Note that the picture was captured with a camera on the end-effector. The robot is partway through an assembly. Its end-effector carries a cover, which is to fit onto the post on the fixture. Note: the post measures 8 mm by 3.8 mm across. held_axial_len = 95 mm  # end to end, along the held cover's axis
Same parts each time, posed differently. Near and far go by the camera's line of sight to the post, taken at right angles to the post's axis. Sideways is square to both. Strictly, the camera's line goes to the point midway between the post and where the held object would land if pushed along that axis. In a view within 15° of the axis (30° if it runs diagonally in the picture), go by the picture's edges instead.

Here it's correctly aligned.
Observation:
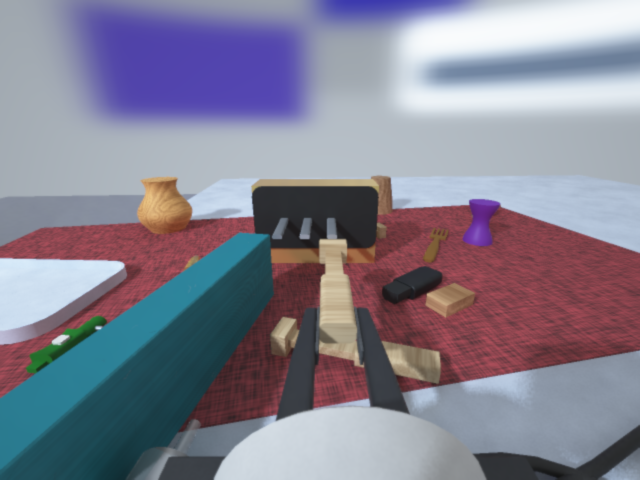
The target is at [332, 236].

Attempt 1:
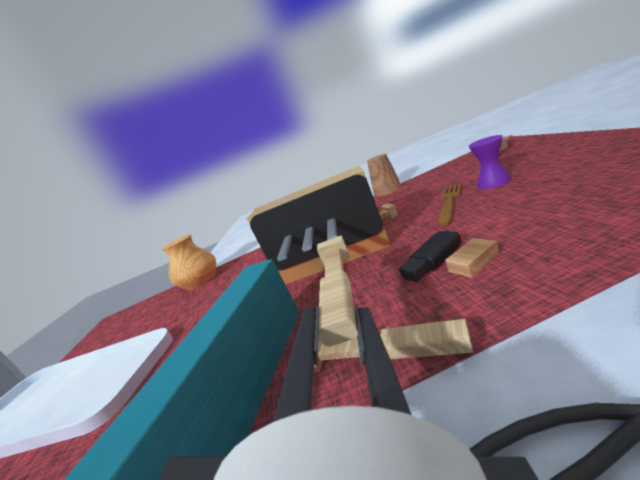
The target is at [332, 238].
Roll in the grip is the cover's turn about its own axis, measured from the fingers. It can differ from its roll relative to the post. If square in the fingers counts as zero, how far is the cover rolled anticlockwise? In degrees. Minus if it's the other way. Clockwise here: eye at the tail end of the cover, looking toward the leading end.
22
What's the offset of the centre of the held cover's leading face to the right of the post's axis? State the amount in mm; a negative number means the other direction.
0
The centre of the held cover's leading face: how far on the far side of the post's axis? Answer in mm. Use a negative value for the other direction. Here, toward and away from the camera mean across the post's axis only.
0
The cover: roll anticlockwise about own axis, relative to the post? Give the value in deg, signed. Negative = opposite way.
0
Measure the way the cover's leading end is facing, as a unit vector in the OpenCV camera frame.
[0.00, -0.35, 0.94]

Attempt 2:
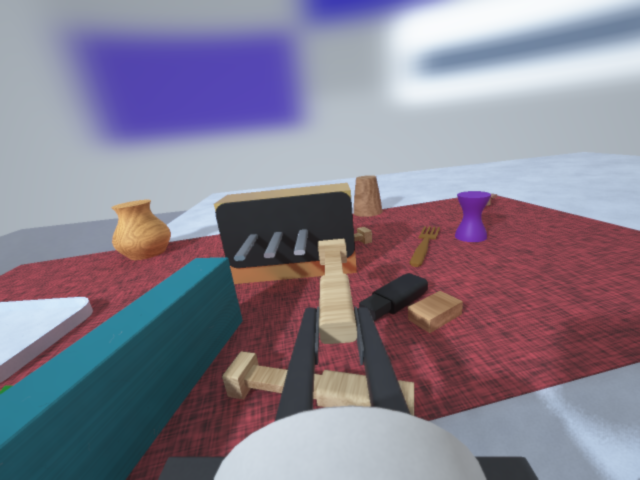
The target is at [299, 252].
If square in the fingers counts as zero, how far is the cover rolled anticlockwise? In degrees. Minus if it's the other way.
6
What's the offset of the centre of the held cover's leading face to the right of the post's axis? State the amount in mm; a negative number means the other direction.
24
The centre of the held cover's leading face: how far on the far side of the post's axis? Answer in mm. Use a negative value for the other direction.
-4
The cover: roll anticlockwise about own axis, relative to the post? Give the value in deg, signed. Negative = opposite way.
0
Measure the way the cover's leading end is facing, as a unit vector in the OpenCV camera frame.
[0.00, -0.35, 0.94]

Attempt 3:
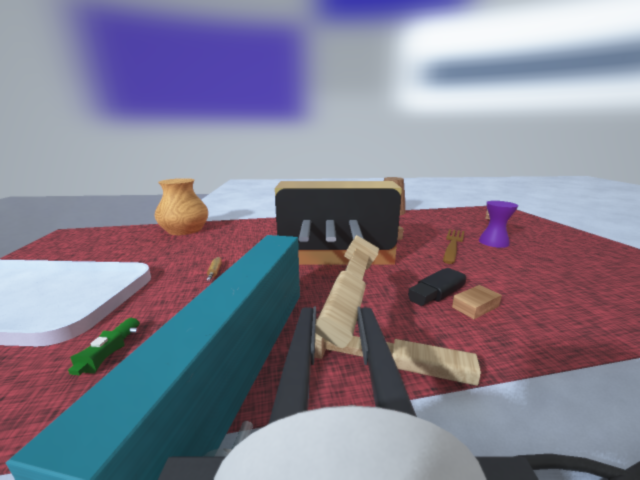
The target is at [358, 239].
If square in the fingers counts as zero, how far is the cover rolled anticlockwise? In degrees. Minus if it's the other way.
-28
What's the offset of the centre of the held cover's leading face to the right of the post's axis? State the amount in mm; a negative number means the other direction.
1
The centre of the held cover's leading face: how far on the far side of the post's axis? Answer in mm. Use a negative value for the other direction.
-2
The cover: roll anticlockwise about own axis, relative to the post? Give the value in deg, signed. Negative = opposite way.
-28
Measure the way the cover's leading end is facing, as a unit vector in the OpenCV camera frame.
[0.25, -0.34, 0.91]

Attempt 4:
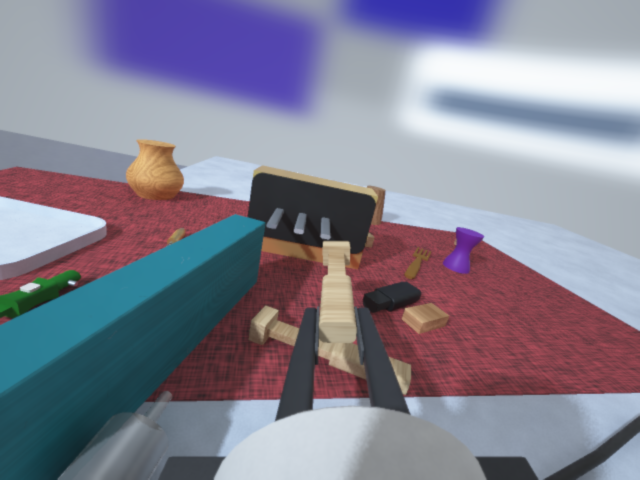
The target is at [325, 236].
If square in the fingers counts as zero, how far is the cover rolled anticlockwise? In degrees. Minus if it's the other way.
0
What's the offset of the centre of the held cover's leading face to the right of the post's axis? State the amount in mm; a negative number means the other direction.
8
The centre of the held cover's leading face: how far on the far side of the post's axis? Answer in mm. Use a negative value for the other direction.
1
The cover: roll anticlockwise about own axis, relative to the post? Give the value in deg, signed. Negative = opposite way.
12
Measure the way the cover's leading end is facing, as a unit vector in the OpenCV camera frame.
[0.03, -0.33, 0.94]

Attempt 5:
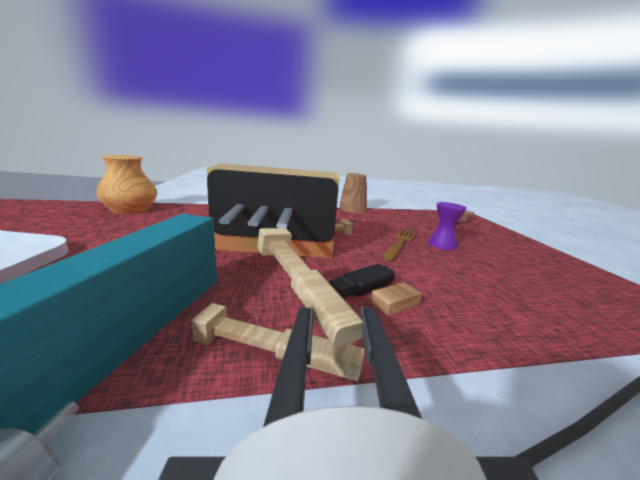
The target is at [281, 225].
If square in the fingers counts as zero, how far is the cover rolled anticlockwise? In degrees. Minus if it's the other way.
-13
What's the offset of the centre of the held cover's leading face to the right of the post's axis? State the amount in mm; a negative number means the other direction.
-3
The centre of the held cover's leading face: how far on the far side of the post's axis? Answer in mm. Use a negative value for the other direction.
0
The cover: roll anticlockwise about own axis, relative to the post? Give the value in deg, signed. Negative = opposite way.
-6
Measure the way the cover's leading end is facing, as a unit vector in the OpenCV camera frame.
[-0.49, -0.45, 0.75]

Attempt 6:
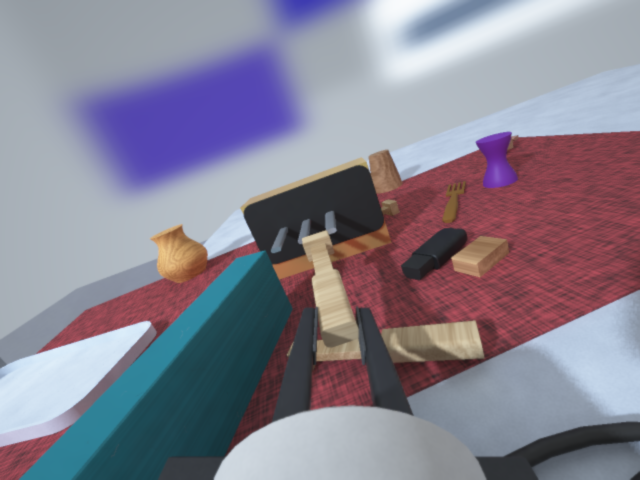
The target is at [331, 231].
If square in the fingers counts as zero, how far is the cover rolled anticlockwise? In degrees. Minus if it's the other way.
17
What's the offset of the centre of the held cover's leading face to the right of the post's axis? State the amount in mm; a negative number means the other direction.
-10
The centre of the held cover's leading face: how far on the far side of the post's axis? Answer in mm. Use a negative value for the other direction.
6
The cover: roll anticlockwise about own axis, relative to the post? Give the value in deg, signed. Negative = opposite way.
-3
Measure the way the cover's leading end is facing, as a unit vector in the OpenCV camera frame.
[-0.13, -0.40, 0.91]

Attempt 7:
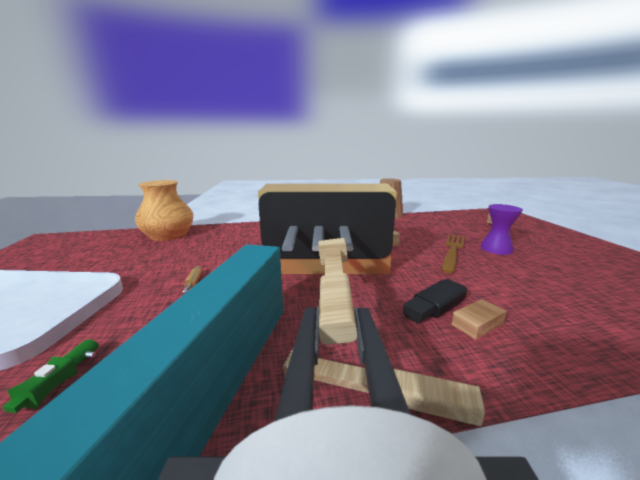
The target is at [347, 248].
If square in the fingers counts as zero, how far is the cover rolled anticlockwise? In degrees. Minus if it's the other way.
8
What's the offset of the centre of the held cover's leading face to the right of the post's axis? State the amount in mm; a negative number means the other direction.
-11
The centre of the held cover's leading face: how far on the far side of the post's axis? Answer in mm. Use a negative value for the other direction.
-2
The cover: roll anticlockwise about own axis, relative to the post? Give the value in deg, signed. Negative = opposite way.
8
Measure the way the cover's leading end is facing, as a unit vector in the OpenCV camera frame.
[0.00, -0.35, 0.94]
